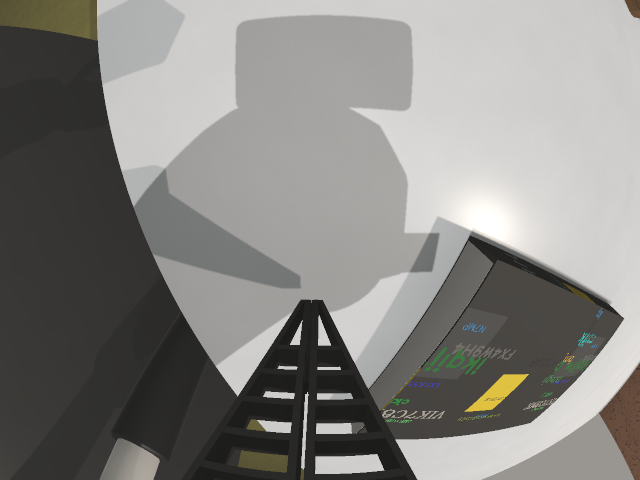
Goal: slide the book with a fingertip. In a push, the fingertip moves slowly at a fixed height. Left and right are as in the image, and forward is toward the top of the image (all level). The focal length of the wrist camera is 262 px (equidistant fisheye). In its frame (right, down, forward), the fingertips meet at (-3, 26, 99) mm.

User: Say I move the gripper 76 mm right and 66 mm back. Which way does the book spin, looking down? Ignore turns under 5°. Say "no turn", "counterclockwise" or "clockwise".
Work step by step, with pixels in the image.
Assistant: The push goes from (311, 306) to (444, 386).
In the image, it goes mostly right.
The center of mass is at (520, 372).
The push's line passes below the center of mass.
Pushing right, below the center of mass, turns it counterclockwise.
Answer: counterclockwise
